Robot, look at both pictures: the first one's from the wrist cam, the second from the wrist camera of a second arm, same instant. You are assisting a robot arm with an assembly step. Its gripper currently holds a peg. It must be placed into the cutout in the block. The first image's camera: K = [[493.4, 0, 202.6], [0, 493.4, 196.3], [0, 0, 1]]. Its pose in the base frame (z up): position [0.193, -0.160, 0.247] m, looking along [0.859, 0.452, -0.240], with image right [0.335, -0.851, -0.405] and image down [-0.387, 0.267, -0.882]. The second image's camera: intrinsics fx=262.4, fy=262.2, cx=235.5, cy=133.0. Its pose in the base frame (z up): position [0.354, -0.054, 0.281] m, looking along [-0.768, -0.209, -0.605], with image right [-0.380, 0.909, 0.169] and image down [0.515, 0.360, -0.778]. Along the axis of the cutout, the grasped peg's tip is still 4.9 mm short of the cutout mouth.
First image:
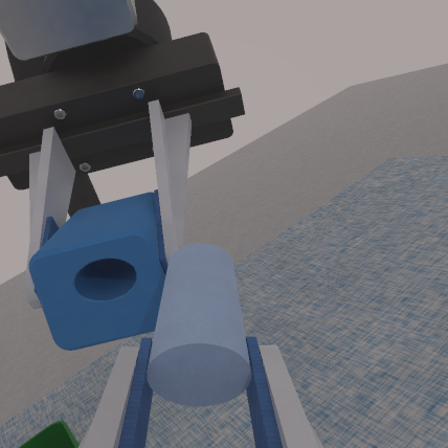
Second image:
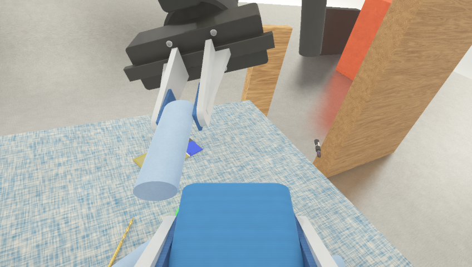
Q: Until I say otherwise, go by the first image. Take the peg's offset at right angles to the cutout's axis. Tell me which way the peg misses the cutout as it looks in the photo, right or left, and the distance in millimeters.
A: Right, 24.6 millimeters
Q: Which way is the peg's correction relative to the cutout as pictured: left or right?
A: Left
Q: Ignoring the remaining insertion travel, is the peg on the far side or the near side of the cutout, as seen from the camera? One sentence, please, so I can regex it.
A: It is on the near side.
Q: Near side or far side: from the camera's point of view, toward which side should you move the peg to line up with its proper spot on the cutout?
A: Far side
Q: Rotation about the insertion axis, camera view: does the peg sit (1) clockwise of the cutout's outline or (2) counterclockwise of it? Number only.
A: 1
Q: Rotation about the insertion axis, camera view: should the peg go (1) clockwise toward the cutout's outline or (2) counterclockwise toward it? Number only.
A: 2
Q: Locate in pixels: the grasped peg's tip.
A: (200, 263)
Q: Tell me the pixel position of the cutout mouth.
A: (105, 280)
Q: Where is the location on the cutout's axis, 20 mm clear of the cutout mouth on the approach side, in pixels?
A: (90, 311)
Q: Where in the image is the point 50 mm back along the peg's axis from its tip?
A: (199, 364)
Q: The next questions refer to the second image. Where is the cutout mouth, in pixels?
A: (229, 202)
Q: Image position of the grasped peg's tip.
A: (155, 191)
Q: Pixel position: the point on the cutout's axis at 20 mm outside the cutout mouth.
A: (230, 162)
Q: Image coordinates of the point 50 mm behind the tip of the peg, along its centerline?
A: (178, 113)
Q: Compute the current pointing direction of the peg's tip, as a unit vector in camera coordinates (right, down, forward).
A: [-0.01, 0.65, -0.76]
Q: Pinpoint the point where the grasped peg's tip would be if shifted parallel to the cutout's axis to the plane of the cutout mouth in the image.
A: (151, 202)
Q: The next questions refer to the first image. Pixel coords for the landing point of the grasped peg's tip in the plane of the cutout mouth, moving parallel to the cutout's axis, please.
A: (200, 257)
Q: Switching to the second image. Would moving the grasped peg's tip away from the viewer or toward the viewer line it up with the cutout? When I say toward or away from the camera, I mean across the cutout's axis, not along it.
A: Toward
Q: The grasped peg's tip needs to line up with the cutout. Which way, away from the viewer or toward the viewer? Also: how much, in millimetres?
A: Toward, 5.8 mm
